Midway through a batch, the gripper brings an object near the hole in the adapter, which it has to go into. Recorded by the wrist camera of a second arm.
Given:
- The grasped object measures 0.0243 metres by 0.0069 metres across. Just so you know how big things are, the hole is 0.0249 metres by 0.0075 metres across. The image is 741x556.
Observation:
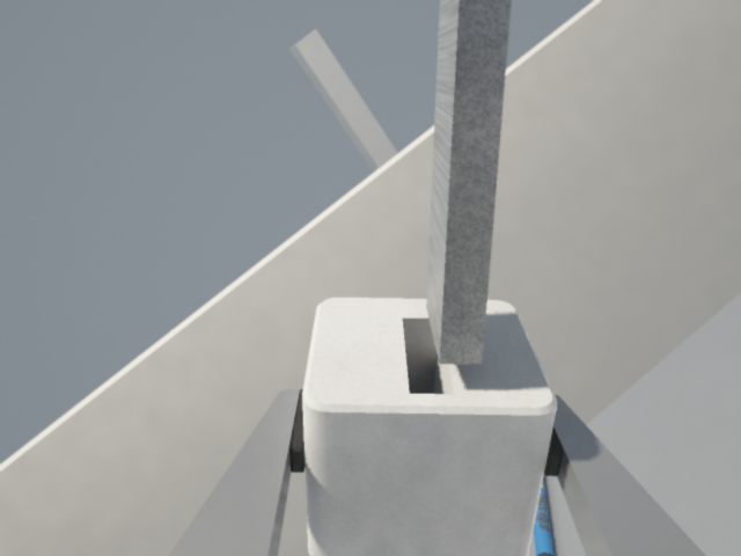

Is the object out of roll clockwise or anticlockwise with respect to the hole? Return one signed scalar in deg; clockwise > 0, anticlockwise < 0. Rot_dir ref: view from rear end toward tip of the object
0

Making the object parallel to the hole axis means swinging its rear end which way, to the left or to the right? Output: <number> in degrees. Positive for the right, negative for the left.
1

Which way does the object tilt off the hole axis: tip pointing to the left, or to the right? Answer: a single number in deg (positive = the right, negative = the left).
1

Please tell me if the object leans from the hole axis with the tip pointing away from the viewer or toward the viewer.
Toward

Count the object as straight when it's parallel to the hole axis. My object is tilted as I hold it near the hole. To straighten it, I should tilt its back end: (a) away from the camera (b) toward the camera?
b

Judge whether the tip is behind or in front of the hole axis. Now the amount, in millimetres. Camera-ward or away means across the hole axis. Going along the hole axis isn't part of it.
1.4 mm behind

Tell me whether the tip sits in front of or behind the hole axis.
Behind
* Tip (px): [451, 333]
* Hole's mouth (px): [425, 352]
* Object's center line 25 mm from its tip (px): [459, 197]
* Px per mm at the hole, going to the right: 5.5
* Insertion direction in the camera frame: [-0.02, 0.90, 0.44]
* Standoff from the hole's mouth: 3.5 mm
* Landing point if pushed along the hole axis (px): [449, 350]
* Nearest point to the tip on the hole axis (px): [427, 335]
